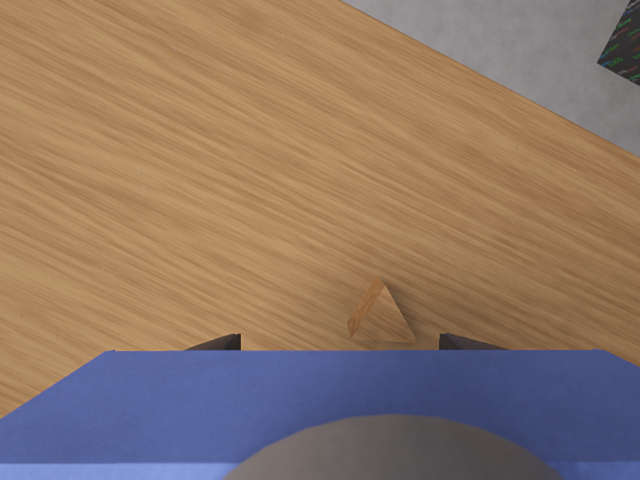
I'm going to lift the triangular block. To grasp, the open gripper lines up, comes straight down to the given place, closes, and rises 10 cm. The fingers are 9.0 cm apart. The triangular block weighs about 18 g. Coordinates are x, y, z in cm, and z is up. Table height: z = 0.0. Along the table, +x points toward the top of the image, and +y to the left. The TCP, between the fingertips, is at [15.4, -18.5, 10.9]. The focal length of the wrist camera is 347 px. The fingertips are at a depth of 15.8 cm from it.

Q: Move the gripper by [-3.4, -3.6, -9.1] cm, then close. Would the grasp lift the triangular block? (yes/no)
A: no
